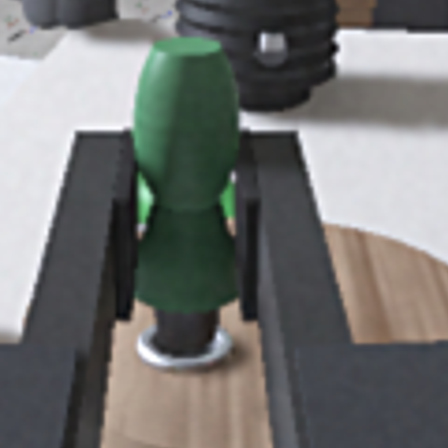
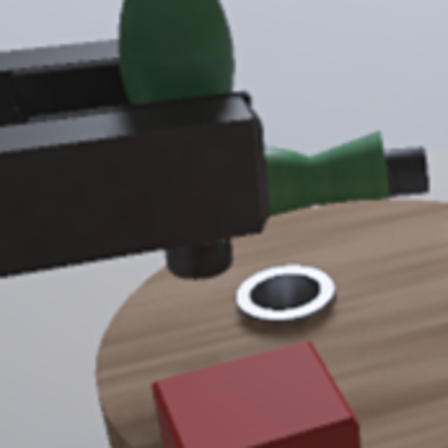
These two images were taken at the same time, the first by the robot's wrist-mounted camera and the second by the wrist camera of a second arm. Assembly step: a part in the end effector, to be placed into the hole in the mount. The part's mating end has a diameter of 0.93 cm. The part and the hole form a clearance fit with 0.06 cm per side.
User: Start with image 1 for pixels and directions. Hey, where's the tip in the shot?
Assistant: (186, 334)

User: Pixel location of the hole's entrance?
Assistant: (185, 340)

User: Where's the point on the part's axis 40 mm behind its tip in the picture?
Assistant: (186, 67)

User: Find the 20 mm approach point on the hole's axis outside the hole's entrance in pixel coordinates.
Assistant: (185, 225)

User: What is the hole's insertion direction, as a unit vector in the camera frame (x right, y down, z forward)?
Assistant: [0.00, 0.98, 0.21]

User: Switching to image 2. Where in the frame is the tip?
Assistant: (200, 264)

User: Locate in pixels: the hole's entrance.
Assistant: (285, 291)

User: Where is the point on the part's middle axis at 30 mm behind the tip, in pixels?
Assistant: (179, 70)

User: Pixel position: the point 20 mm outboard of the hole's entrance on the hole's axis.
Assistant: (269, 174)

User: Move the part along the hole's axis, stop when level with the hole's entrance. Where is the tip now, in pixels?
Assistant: (208, 310)

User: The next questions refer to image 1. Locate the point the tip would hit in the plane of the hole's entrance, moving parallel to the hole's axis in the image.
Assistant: (186, 380)

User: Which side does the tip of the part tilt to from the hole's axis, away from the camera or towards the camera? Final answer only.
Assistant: Towards

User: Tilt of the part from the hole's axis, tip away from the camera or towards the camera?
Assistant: Towards

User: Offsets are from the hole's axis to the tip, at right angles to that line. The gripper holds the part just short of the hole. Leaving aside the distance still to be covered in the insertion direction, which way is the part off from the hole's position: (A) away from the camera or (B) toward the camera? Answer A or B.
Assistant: B

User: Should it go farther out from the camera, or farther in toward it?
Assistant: Farther out from the camera, 11.4 mm.

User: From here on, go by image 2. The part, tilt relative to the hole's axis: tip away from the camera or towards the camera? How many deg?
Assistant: Towards, 1 deg

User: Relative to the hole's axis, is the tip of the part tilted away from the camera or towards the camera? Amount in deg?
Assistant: Towards, 1 deg
